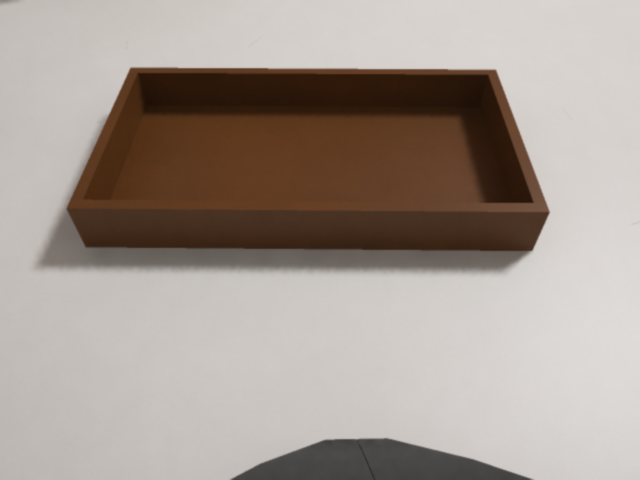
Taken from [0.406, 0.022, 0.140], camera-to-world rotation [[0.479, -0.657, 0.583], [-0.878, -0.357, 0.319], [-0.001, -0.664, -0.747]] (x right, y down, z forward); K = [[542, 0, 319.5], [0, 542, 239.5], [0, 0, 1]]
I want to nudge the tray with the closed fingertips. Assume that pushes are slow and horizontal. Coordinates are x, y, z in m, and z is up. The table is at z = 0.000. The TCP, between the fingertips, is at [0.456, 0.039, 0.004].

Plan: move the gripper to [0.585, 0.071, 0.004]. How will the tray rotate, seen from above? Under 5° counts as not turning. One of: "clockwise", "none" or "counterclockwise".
counterclockwise

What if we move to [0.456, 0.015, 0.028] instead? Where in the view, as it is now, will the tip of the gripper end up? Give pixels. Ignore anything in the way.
[468, 458]

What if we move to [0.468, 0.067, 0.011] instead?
[281, 348]
